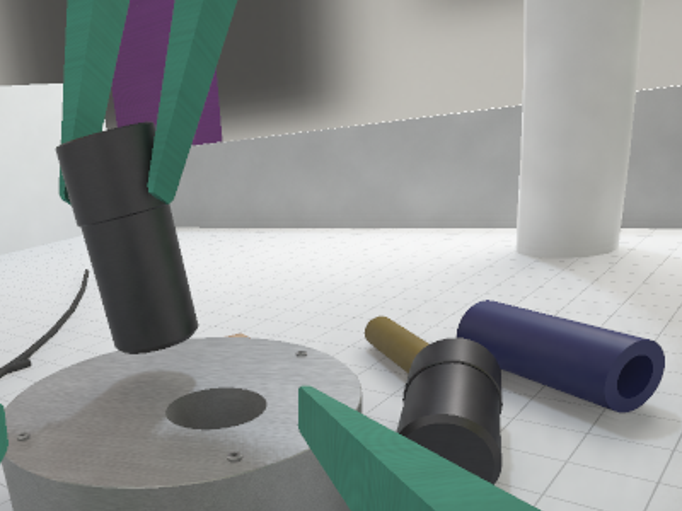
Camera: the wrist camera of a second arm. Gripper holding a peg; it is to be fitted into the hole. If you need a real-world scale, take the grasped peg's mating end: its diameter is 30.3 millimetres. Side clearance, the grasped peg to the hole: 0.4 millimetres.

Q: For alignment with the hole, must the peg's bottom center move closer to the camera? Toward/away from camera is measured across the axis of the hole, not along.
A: Yes
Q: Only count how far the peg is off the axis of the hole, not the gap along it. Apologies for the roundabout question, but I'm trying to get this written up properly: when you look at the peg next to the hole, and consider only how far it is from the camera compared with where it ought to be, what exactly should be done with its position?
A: Move it closer to the camera
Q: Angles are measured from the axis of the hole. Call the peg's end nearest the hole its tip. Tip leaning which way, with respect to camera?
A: Toward the camera.
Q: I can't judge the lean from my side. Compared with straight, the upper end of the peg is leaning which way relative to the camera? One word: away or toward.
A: away
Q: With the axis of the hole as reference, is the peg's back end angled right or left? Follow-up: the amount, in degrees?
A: 7° left
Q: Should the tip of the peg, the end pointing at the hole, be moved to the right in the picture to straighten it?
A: No
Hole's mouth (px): [215, 407]
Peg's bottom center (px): [157, 340]
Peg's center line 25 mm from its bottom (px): [139, 271]
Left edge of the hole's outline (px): [165, 413]
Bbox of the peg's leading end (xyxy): [121, 328, 194, 354]
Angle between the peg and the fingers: 33°
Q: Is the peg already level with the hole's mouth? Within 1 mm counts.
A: No
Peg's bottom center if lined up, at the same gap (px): [211, 368]
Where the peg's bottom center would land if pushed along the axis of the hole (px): [162, 374]
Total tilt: 7°
